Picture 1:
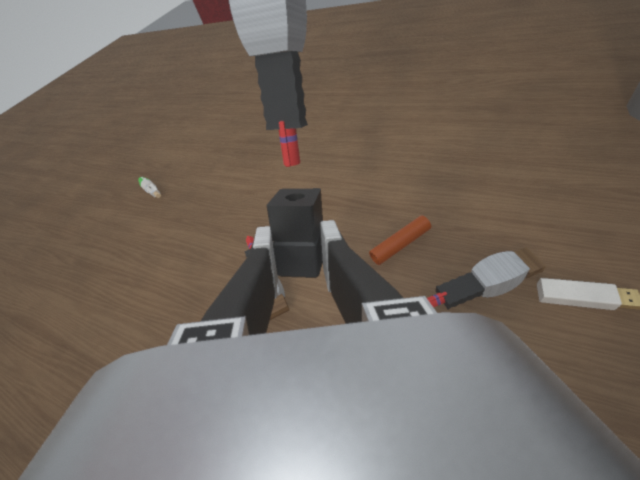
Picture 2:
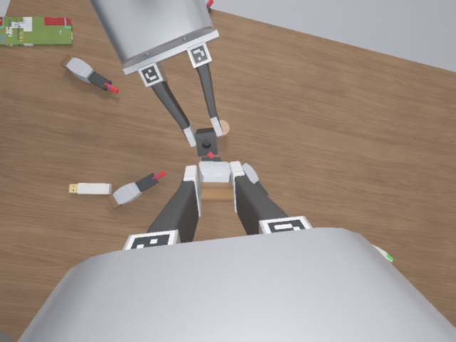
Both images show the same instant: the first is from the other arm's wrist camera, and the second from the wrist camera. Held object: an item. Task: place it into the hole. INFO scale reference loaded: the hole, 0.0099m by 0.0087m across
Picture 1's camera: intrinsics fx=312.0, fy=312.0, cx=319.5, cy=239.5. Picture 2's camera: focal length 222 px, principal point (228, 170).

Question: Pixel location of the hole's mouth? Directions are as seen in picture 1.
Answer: (295, 196)
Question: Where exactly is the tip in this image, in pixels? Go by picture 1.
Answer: (292, 164)
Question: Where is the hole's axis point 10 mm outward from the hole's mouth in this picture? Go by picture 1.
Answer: (292, 174)
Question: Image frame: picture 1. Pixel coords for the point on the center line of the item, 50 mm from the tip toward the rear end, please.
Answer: (273, 32)
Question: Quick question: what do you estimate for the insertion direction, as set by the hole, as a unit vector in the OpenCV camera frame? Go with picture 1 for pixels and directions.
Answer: [0.07, 0.88, 0.46]
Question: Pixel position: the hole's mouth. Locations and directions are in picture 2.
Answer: (206, 144)
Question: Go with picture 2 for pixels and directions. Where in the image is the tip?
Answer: (210, 157)
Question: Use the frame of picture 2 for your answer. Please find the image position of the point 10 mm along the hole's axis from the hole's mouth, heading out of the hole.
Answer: (206, 146)
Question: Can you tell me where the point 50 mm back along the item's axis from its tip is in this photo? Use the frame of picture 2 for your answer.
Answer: (213, 174)
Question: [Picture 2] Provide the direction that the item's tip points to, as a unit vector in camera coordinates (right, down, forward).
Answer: [-0.12, -0.31, 0.94]
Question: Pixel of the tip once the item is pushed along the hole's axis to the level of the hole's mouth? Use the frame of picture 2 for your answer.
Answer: (210, 153)
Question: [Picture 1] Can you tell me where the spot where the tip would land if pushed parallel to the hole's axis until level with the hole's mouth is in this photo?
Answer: (295, 189)
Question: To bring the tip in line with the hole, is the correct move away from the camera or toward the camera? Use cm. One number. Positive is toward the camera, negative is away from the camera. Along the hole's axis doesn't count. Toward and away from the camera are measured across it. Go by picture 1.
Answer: 1.00
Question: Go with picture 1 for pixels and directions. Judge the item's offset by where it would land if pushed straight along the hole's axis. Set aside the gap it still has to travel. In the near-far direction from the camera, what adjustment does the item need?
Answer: Move it nearer the camera.
